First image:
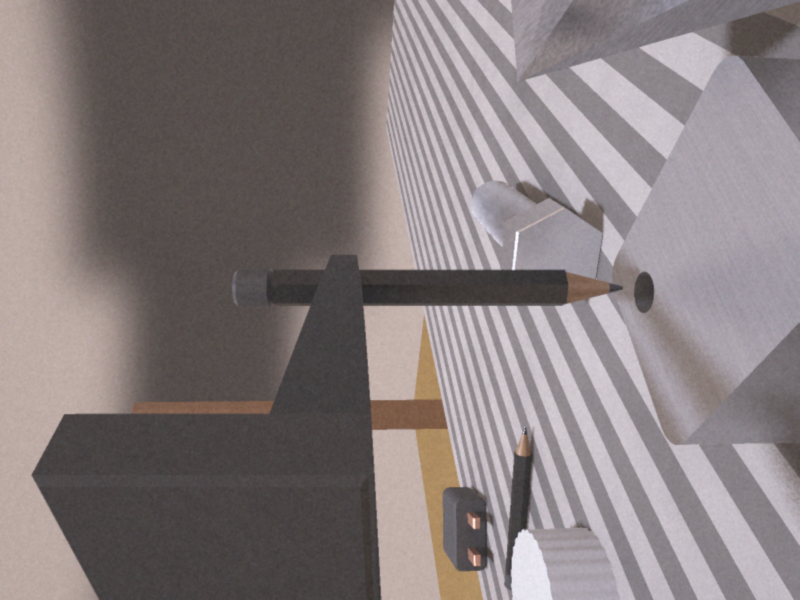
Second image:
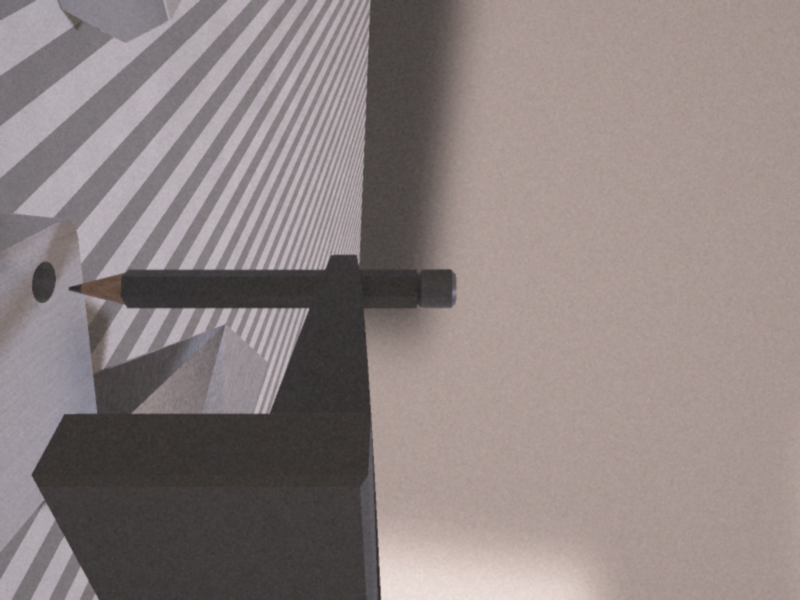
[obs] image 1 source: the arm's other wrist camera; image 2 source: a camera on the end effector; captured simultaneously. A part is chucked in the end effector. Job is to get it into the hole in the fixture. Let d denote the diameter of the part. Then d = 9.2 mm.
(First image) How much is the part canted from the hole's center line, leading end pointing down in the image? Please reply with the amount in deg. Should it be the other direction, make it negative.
-1
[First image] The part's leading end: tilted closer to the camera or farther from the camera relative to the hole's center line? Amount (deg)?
Closer, 6°
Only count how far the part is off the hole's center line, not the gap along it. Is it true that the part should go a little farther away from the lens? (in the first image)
Yes
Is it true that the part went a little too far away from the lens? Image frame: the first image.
No
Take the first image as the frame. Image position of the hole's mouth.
(643, 292)
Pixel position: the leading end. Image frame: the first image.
(622, 287)
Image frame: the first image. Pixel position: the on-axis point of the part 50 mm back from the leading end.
(408, 287)
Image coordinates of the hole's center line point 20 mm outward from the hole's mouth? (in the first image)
(561, 291)
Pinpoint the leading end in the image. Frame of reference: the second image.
(69, 288)
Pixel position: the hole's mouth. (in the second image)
(44, 282)
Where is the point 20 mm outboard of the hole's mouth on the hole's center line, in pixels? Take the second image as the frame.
(128, 291)
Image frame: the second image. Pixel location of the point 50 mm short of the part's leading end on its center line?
(283, 288)
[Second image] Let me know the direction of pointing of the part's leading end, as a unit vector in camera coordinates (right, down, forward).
[-1.00, 0.00, 0.00]
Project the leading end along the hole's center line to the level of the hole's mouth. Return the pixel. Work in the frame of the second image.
(45, 286)
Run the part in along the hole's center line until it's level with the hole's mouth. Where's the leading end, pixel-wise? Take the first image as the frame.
(645, 288)
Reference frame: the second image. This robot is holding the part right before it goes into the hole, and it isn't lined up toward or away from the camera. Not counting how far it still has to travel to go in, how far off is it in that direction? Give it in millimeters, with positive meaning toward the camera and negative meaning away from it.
-0.8 mm
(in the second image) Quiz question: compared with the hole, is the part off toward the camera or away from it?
Away from it
